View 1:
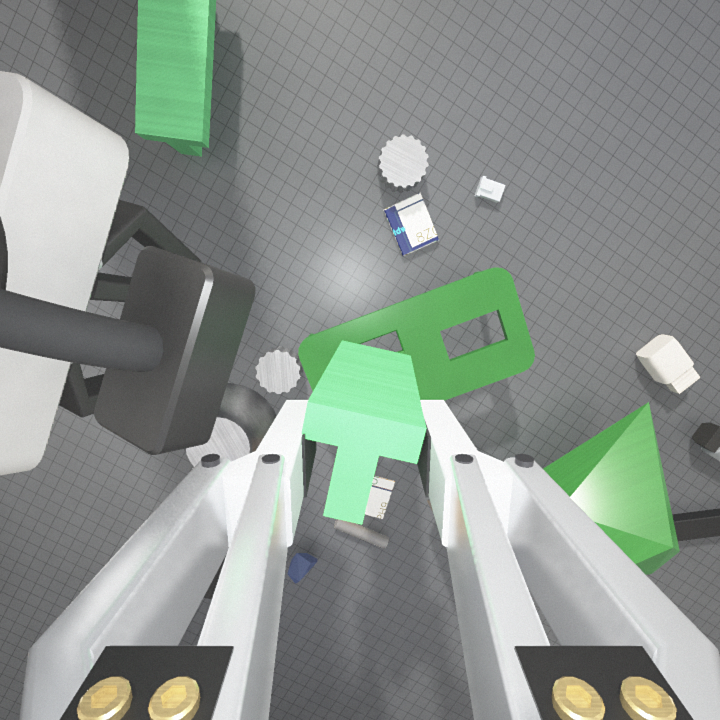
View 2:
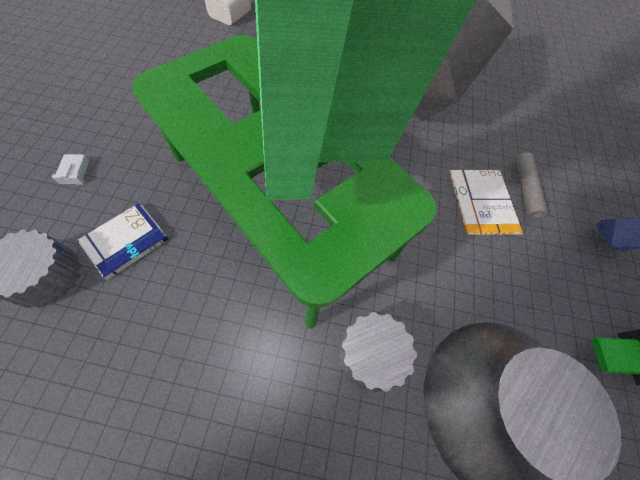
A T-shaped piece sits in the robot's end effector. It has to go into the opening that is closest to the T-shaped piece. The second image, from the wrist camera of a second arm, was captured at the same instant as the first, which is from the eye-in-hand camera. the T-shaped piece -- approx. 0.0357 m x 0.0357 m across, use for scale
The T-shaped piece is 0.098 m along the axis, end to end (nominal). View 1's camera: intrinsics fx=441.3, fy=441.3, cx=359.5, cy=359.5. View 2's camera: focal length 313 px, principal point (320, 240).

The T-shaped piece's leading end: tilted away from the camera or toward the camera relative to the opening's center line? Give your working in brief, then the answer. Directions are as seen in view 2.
If it were straight, the T-shaped piece would be seen about 43° from end-on
It's seen about 40° from end-on
Its tail end leans 43 - 40 = 3° toward the camera, so its leading end points away from the camera
Final answer: away

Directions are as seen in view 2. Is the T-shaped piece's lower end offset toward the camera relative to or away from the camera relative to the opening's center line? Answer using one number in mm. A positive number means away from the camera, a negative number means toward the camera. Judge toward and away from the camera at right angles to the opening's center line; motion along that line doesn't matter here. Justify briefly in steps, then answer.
View 2: leading end at (325, 144), opening at (315, 179)
View 1: leading end at (368, 380), opening at (376, 371)
Let g be the gap along the axis, d the offset away from view 2's camera, and s the offset to the right in view 2
s ≈ 2.0 mm
In view 2 it looks 10.4 mm out along the axis: 0.6 g + 0.8 d - 0.01 s = 10.4
In view 1 it looks -5.5 mm across the axis (right is positive): 0.75 d - 0.66 s = -5.5
Solving: g = 24.8 mm, d = -5.6 mm
Final answer: -5.6

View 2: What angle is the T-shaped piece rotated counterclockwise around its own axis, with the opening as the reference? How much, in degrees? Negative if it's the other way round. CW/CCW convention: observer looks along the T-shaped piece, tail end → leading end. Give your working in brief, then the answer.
Across its leading end, its midline runs from (263, 144) to (383, 143)
Matched to the opening, that would run from (275, 173) to (369, 118)
So it's rolled about 32° clockwise
Final answer: -32
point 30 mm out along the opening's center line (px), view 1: (380, 384)
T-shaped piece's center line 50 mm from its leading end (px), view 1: (363, 414)
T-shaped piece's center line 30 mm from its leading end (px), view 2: (347, 48)
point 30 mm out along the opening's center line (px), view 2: (321, 115)
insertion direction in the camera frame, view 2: [-0.06, 0.44, 0.90]
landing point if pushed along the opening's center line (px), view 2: (319, 192)
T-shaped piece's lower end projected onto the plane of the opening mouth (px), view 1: (366, 370)

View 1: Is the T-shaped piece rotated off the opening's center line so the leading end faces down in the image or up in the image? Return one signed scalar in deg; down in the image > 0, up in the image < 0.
-2

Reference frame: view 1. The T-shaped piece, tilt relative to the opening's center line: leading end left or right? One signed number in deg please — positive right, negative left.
+5

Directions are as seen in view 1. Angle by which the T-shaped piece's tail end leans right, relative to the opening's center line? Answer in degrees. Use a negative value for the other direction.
-5
